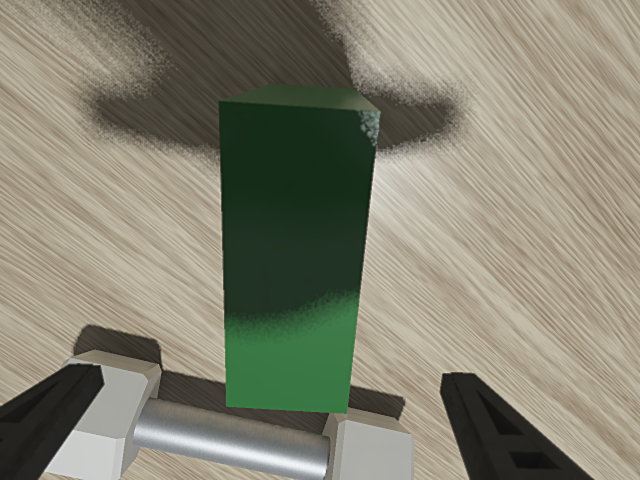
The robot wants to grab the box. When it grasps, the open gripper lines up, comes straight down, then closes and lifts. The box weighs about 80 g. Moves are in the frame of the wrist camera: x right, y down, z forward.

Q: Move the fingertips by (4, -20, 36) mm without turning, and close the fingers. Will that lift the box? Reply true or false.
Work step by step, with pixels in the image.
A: Open fingertips: (181, 264) and (420, 270)
Their height above the table: 89 mm
Way in: clear.
The fingers overlap it by 10 mm from their tips.
Width at the pads: 36 mm
Once gripped, the pads press on it head-on.
Weight: about 80 g
Center of mass: (302, 218), 2 mm horizontally from the middle of where it's gripped
The pads can hold that.
Answer: true

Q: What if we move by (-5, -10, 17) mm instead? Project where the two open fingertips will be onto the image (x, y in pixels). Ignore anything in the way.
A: (119, 309) and (401, 316)

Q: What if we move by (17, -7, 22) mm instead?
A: (213, 320) and (483, 326)

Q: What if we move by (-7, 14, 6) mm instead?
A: (84, 427) and (399, 435)

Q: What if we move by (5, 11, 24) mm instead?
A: (171, 385) and (433, 392)
